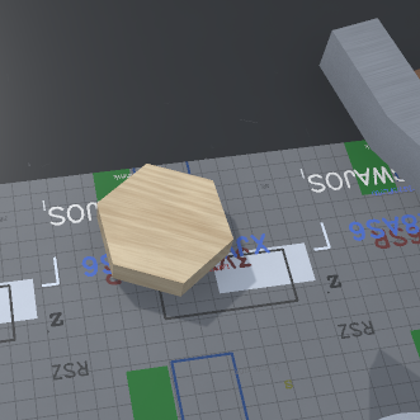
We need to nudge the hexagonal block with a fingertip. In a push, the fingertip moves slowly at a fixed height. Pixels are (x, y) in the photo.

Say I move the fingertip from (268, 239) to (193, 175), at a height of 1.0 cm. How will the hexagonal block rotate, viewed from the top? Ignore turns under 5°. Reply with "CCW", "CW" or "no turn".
CCW
